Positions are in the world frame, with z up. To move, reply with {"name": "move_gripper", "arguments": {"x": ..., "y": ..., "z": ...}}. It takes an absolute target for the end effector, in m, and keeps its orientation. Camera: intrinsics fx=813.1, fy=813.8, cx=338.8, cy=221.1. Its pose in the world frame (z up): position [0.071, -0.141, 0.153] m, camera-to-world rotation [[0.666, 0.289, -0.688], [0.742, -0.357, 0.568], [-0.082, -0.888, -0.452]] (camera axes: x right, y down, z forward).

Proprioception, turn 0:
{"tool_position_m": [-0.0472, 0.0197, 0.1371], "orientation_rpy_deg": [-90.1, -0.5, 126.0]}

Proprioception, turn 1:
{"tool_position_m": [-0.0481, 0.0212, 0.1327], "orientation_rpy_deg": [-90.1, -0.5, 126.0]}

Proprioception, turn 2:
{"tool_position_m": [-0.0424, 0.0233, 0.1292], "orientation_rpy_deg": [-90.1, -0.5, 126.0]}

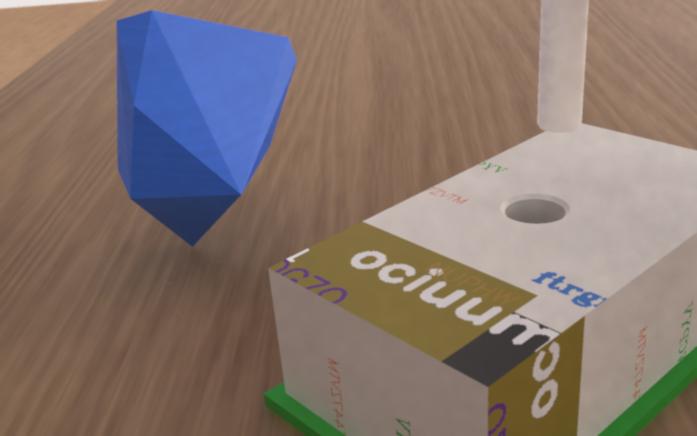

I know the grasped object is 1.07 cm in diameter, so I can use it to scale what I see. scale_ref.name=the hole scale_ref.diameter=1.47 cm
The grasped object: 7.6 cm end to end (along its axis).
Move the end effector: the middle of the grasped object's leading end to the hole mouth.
{"name": "move_gripper", "arguments": {"x": -0.0395, "y": 0.0102, "z": 0.1124}}
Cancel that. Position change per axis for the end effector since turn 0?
[0.0048, 0.0036, -0.0079]
